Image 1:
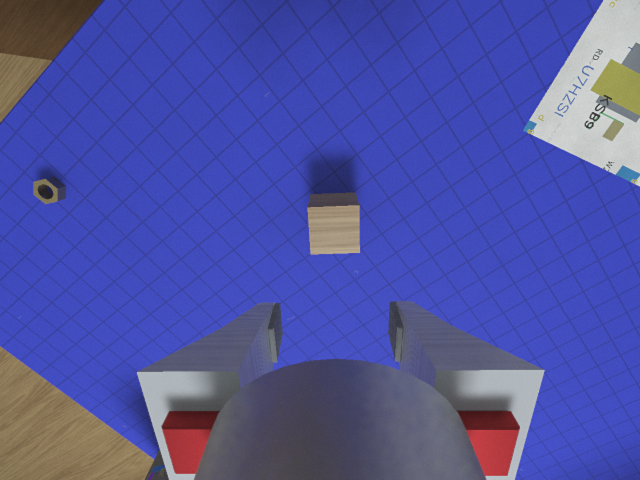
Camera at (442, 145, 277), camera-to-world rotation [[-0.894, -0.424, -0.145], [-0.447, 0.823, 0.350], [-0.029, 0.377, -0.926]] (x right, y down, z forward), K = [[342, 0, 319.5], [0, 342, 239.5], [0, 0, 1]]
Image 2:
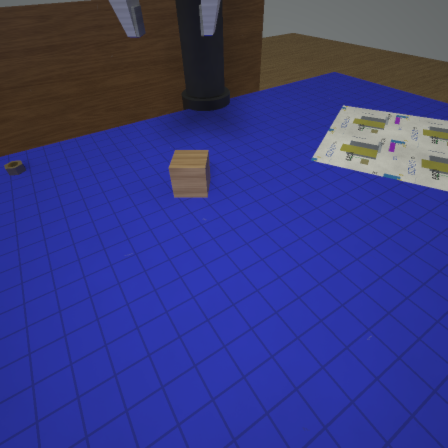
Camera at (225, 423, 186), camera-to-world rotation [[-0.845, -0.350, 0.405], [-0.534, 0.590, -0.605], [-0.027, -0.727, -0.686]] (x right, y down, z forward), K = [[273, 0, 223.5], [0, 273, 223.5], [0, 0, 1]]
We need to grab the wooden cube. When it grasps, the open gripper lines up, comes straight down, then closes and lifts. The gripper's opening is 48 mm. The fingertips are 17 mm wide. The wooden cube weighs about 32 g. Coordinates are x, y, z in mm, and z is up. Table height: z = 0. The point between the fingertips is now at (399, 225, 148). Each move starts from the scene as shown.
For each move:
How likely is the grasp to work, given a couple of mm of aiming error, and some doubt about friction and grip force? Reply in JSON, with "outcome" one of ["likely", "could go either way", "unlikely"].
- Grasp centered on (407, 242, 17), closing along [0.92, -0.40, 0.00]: {"outcome": "unlikely"}
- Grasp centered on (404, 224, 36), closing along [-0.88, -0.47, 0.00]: {"outcome": "could go either way"}
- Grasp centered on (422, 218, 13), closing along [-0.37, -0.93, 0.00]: {"outcome": "unlikely"}
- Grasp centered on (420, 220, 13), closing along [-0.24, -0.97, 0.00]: {"outcome": "unlikely"}
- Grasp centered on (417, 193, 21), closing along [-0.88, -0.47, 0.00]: {"outcome": "unlikely"}
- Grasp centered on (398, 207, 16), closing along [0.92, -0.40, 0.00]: {"outcome": "unlikely"}
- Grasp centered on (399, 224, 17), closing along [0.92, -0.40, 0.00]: {"outcome": "unlikely"}
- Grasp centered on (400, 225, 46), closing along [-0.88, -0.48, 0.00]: {"outcome": "unlikely"}
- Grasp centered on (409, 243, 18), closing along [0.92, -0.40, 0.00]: {"outcome": "unlikely"}
